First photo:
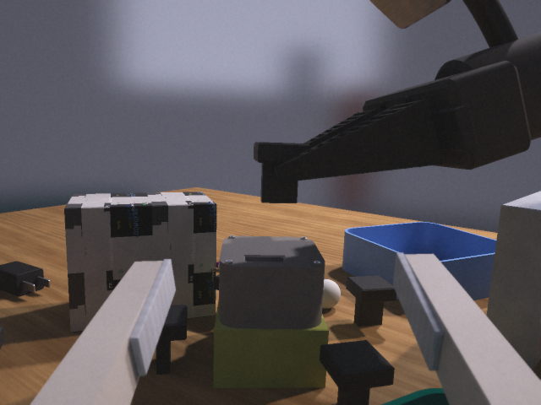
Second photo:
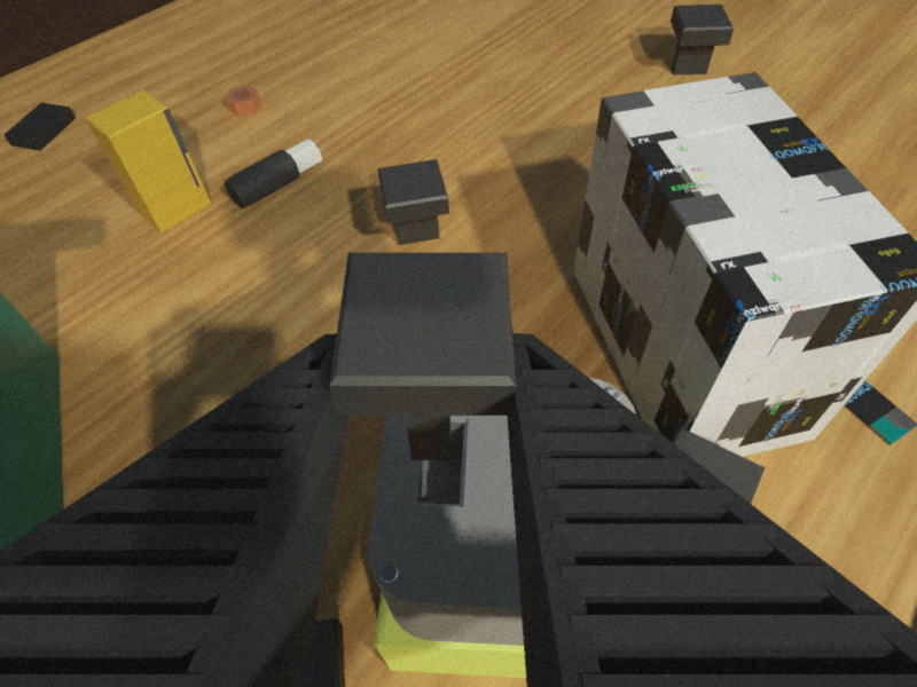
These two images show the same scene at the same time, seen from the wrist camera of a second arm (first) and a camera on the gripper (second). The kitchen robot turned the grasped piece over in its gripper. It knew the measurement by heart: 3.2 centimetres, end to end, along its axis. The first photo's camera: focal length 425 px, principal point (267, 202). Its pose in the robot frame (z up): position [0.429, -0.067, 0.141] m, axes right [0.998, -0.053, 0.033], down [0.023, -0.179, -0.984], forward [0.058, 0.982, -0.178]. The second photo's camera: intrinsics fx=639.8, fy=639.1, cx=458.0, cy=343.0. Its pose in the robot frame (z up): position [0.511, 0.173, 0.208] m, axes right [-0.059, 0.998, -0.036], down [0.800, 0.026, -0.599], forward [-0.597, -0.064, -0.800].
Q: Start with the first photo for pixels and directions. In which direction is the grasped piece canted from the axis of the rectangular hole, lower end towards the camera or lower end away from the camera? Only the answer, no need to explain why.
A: Towards
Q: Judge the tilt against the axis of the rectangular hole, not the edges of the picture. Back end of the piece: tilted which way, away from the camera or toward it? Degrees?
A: Away from the camera, 2°
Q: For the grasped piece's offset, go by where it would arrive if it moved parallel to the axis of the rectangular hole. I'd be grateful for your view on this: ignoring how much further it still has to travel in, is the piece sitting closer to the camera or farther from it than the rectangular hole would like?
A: farther
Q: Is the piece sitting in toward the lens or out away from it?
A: out
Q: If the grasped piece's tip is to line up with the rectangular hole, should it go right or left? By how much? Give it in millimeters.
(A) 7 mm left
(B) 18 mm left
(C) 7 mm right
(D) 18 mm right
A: A
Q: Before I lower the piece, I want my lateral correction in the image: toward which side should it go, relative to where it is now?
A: The left.
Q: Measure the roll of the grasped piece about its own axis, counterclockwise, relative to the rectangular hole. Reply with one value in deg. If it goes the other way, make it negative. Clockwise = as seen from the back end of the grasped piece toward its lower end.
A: 3
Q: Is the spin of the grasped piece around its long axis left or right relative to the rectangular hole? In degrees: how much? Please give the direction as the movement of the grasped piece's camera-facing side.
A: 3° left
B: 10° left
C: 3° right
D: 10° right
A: C
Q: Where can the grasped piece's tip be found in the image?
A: (278, 202)
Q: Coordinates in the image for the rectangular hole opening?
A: (264, 258)
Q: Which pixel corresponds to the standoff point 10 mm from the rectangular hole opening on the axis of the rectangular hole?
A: (265, 240)
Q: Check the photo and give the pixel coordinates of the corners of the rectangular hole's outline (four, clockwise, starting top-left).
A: (245, 255), (283, 255), (285, 261), (245, 260)
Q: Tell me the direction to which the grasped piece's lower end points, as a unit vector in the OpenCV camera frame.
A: [-0.03, 0.99, 0.14]
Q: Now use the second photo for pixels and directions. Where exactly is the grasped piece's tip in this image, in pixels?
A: (431, 415)
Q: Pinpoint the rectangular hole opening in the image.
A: (441, 459)
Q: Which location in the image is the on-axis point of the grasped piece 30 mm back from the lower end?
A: (425, 318)
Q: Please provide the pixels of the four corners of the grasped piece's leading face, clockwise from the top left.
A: (415, 375), (450, 375), (450, 460), (411, 460)
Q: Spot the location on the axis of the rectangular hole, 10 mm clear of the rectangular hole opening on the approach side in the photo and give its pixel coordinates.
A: (438, 439)
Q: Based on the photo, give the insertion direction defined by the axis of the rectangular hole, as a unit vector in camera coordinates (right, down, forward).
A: [0.04, 0.60, 0.80]
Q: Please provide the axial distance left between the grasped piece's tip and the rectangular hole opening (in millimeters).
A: 32 mm
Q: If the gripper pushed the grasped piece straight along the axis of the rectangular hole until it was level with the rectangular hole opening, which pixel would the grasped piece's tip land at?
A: (441, 484)
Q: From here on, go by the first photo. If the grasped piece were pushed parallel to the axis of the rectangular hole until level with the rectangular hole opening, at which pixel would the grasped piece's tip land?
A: (276, 258)
